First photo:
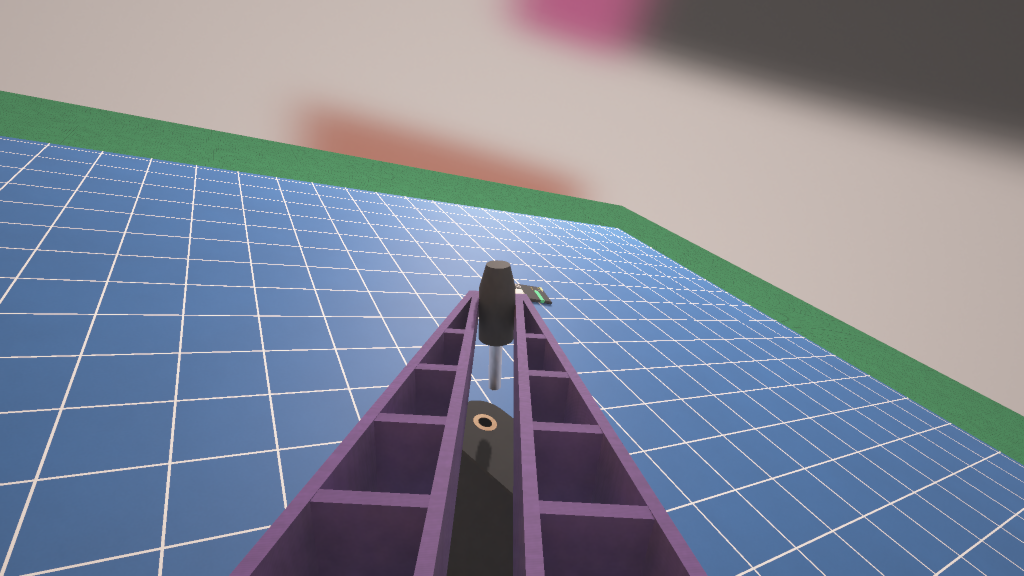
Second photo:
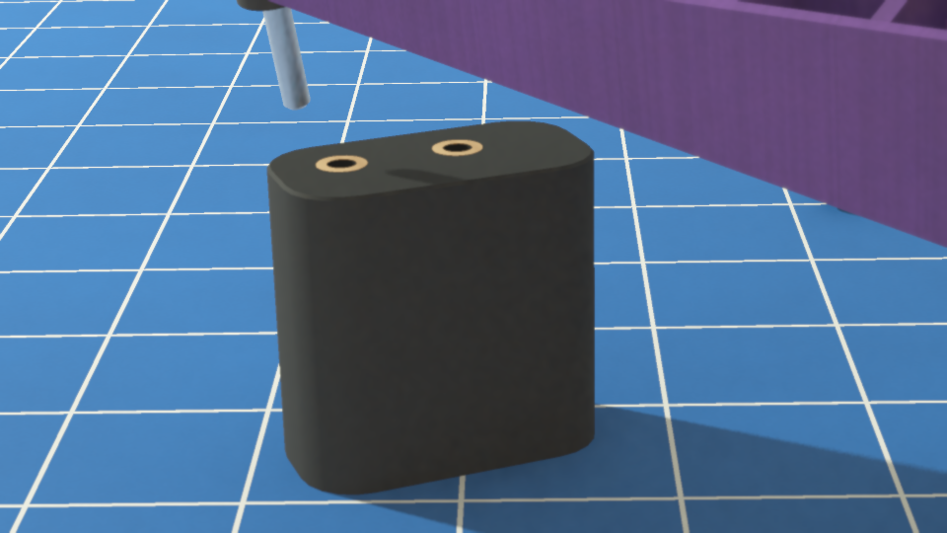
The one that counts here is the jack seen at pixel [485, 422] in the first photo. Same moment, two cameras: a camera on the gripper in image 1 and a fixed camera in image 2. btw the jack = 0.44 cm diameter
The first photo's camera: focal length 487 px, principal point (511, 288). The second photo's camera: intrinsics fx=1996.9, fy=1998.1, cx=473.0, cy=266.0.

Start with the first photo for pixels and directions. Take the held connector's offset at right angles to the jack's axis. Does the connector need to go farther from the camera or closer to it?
Closer to the camera, by 7.6 mm.

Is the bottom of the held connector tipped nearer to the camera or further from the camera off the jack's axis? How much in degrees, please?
2.5° further

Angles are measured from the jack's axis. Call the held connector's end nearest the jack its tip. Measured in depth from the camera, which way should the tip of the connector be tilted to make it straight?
Toward the camera

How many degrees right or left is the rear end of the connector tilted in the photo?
13.9° left.

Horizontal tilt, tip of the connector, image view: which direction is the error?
Right

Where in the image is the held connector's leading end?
(494, 388)

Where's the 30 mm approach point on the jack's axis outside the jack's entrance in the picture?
(512, 339)

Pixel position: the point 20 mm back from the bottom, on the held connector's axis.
(496, 331)

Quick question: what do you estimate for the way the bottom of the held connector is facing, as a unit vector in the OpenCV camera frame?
[-0.04, 0.92, 0.39]

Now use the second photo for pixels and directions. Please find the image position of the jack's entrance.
(341, 163)

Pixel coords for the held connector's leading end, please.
(297, 105)

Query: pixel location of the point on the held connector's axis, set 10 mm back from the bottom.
(284, 44)

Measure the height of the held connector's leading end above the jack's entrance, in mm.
7.7

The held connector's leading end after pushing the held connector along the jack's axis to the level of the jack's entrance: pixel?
(300, 155)

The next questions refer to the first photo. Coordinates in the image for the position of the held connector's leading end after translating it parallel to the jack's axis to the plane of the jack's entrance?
(488, 407)

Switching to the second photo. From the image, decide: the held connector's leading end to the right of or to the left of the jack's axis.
left

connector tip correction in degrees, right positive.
-7.9

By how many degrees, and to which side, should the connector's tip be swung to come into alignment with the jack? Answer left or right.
7.9 degrees, left
